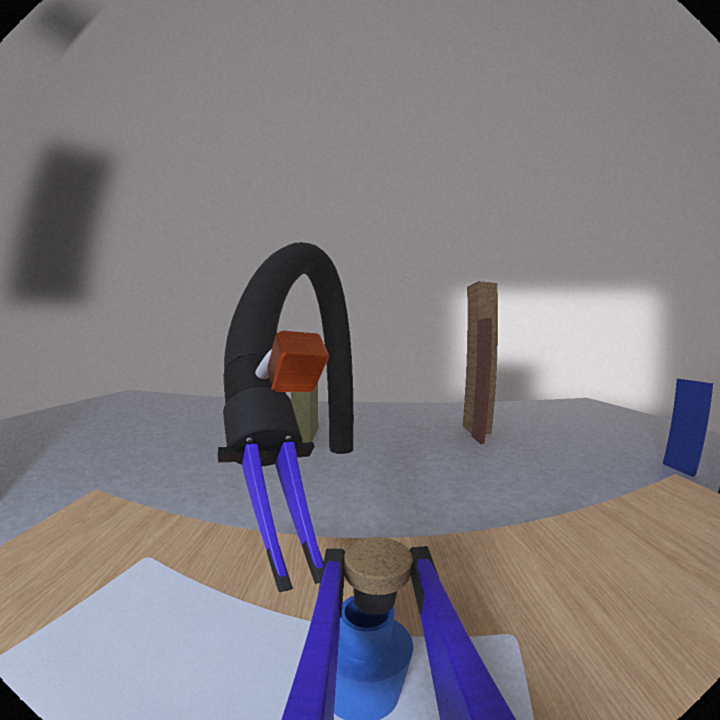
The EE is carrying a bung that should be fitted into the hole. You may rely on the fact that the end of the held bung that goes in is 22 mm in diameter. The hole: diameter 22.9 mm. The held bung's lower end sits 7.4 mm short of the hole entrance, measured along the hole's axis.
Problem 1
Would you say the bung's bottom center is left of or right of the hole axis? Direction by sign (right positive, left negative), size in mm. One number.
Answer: 3.4
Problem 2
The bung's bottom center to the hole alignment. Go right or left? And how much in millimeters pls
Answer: left, 3.4 mm
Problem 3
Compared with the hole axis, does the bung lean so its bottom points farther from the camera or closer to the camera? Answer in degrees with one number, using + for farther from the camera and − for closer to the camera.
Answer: 0
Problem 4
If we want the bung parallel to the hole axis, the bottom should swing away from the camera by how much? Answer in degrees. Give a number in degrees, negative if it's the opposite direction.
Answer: 0
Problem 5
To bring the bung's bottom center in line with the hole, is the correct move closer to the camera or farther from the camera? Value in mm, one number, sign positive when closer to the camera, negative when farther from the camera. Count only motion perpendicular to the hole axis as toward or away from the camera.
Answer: 2.4
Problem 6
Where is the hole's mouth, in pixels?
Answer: [367, 611]
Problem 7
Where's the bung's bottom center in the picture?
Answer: [374, 600]
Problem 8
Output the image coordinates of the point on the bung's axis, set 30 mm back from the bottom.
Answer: [378, 559]
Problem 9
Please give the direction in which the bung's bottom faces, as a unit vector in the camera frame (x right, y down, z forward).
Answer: [-0.04, 1.00, 0.06]
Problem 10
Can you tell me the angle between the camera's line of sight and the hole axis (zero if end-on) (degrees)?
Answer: 39°
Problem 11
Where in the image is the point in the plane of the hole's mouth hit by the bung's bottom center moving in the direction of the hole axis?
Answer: [373, 608]
